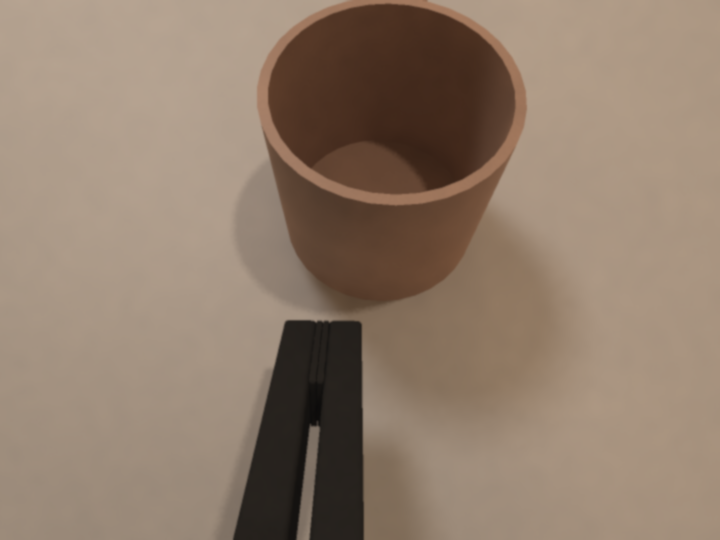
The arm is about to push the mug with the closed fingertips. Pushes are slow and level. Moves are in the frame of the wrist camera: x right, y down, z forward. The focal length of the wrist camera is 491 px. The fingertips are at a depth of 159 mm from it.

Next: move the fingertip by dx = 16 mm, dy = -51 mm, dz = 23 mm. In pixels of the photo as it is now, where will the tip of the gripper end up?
(370, 195)

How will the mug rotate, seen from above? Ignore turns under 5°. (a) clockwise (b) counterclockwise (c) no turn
c
